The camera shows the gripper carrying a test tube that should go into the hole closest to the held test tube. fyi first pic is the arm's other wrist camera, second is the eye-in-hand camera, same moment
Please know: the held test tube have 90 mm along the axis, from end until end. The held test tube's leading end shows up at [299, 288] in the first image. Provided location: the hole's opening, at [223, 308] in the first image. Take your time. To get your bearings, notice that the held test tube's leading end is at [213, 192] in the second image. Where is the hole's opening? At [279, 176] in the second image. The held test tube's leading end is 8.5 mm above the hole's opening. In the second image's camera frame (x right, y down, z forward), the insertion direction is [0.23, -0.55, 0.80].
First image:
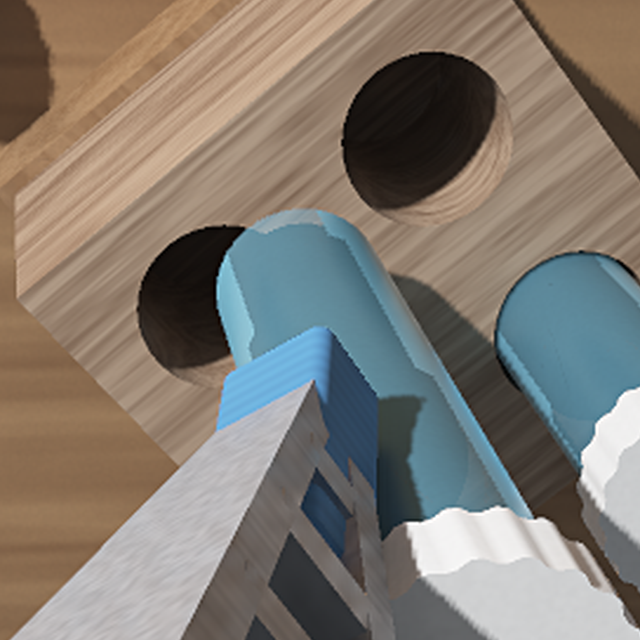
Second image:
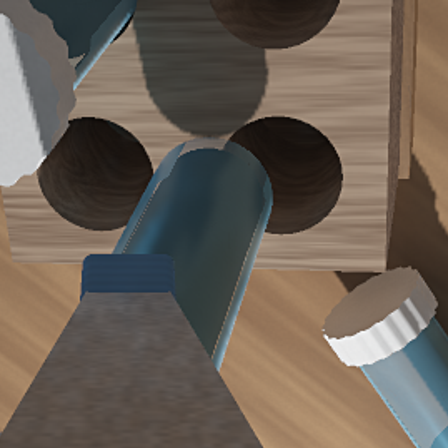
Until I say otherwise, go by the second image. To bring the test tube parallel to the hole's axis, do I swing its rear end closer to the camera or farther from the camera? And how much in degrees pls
0°
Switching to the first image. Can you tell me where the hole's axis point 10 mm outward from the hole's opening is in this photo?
[233, 338]
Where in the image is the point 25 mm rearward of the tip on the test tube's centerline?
[335, 368]
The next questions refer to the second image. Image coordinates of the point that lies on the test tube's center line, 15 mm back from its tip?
[195, 233]
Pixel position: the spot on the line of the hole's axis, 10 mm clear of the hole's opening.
[270, 202]
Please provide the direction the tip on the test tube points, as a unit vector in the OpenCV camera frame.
[0.23, -0.55, 0.80]
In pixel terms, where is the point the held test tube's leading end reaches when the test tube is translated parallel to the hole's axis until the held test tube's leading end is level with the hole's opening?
[222, 171]
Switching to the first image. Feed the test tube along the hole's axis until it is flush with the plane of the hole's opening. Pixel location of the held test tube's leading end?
[289, 264]
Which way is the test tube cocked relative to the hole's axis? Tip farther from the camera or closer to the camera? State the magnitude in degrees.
0°
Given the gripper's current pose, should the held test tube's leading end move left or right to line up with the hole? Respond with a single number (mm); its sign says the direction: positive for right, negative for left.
-9.2
